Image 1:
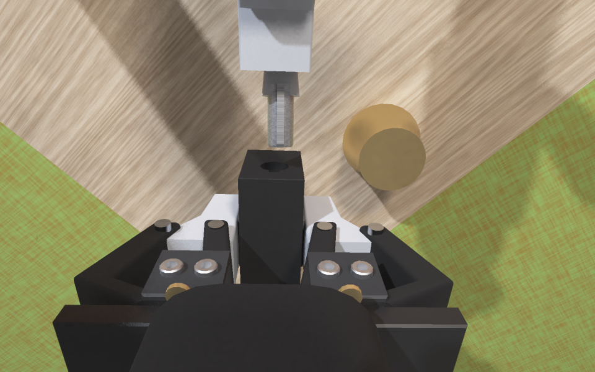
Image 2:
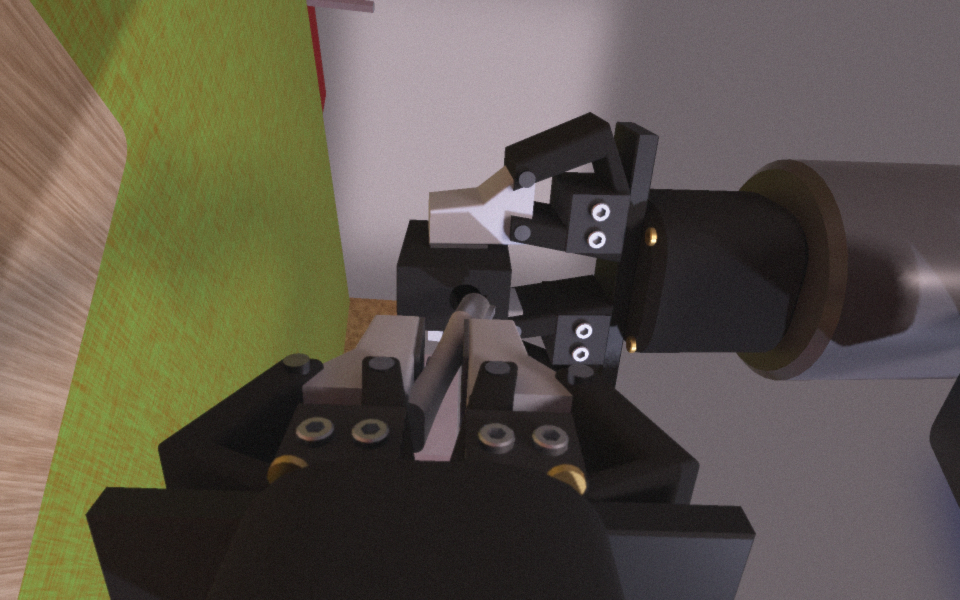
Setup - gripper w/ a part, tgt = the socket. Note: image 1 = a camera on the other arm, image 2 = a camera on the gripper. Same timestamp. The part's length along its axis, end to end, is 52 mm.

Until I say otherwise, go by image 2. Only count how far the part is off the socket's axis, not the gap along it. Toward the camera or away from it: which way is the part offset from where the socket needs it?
Toward
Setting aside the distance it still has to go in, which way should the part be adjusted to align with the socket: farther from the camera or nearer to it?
Farther
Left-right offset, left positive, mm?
-2.8 mm
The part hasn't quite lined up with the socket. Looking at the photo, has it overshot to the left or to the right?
It has overshot to the right.
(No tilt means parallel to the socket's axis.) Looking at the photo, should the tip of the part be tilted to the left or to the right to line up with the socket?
To the left.
